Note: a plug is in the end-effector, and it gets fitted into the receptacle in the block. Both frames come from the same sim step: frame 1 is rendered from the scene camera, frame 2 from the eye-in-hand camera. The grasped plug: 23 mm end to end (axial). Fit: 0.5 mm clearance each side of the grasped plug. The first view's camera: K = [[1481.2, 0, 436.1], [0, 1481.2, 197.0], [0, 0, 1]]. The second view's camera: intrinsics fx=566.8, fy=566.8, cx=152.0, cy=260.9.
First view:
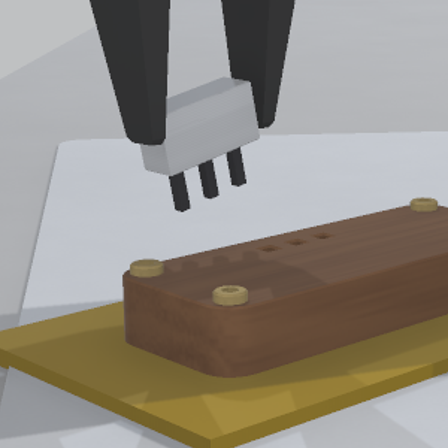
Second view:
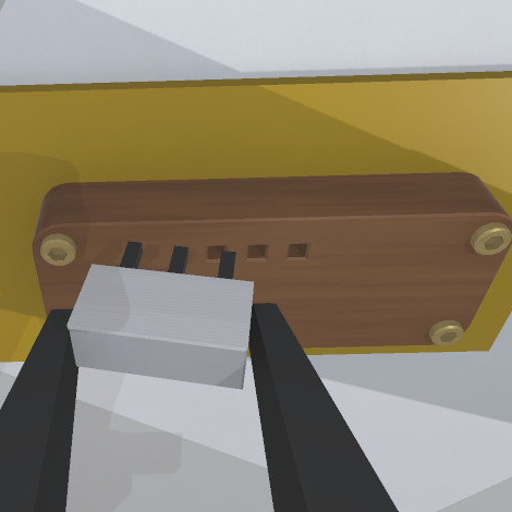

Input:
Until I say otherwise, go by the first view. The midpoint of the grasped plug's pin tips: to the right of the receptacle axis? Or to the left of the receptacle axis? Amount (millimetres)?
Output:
18.6 mm left

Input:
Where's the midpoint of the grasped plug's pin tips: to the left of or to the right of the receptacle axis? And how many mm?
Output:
18.6 mm left

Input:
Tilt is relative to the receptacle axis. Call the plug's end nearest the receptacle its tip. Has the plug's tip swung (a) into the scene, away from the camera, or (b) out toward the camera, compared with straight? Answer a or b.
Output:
a

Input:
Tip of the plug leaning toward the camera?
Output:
No

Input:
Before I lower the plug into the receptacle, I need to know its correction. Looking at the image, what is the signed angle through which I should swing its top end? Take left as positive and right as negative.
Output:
-9°

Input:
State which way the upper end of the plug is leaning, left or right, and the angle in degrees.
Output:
Left, 9 degrees

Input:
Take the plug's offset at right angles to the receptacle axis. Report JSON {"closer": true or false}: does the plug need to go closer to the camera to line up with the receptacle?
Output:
{"closer": false}

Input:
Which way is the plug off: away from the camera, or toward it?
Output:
toward
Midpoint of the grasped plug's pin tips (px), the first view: (211,196)
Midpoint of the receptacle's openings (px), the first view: (296,242)
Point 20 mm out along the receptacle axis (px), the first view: (296,154)
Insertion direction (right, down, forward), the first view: [-0.01, 0.97, 0.23]
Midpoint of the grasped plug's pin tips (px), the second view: (181,251)
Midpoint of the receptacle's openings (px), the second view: (257,253)
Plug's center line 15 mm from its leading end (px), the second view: (165,316)
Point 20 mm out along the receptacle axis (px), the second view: (274,329)
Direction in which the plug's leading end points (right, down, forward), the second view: [0.19, -0.66, 0.73]
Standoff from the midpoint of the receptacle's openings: 11.2 mm
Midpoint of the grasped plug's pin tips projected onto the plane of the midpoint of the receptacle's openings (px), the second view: (178,212)
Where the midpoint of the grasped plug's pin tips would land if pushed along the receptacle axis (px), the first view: (212,245)

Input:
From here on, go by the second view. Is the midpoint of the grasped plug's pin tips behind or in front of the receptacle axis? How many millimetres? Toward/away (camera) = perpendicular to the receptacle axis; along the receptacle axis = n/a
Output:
12.9 mm in front
